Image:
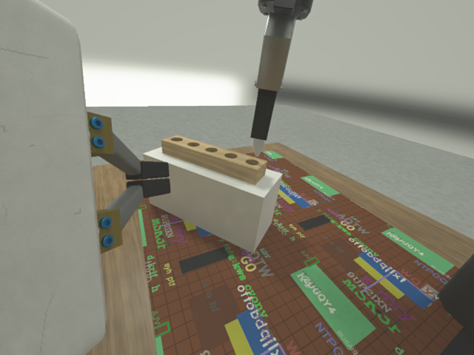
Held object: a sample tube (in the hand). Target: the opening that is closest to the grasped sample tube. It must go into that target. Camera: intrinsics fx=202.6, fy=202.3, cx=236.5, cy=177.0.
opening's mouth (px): (252, 162)
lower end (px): (256, 156)
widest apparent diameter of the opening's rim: 14 px
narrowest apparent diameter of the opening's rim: 6 px
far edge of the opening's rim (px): (252, 159)
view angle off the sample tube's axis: 69 degrees
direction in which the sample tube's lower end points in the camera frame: [-0.06, 0.88, 0.47]
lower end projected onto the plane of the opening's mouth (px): (255, 163)
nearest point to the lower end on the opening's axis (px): (253, 155)
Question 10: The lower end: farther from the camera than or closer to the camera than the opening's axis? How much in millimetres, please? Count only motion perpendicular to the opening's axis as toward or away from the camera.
Hard to tell from this view: somewhere between 11.0 mm closer and 3.0 mm farther. I'd look again from closer, or from another side.
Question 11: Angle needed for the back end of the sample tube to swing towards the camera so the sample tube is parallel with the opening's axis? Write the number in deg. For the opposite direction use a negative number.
1
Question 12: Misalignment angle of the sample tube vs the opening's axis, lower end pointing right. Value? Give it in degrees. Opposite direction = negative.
2
